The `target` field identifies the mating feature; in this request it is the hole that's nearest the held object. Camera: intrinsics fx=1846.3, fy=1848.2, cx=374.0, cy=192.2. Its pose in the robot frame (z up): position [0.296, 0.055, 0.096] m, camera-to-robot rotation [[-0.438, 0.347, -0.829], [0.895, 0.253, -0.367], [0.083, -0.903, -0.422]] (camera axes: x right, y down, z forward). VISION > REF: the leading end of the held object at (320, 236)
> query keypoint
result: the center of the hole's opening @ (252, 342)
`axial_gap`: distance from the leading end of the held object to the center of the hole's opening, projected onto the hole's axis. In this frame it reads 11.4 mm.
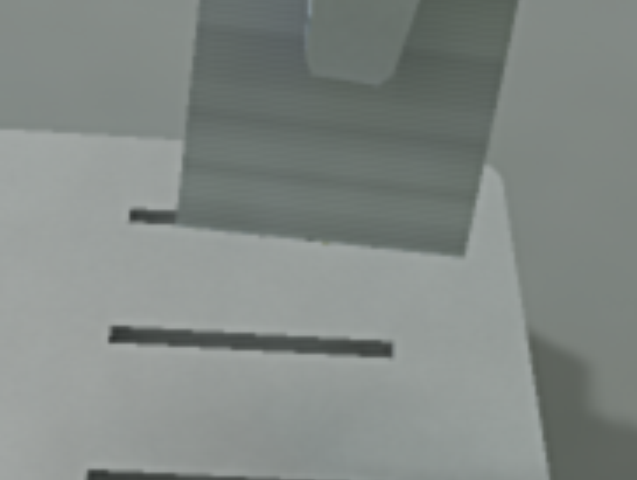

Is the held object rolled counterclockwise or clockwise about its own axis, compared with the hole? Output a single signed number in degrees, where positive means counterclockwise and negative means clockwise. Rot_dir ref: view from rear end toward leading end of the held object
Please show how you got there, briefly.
Across its leading end, its midline runs from (175, 220) to (463, 252)
Matched to the hole, that would run from (175, 220) to (463, 252)
So it's rolled about 0°
=> 0
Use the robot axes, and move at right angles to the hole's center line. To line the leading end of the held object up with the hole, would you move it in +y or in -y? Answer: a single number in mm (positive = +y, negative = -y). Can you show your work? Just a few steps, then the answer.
Move right ≈ -5.1 mm, along [-0.45, 0.89, 0.00]
Move away from the camera ≈ 0.2 mm, along [-0.89, -0.44, 0.11]
y: -5.1 × 0.89 + 0.2 × -0.44 = -4.6 mm
=> -4.6
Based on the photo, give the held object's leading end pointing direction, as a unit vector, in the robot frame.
[-0.09, -0.11, -0.99]
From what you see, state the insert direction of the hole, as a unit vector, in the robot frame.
[-0.10, -0.05, -0.99]
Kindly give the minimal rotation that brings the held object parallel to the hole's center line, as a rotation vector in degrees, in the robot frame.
[3, 1, 0]
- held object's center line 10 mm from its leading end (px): (337, 133)
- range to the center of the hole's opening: 16.0 cm
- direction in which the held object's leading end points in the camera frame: [-0.14, 0.83, 0.53]
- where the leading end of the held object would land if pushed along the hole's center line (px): (311, 347)
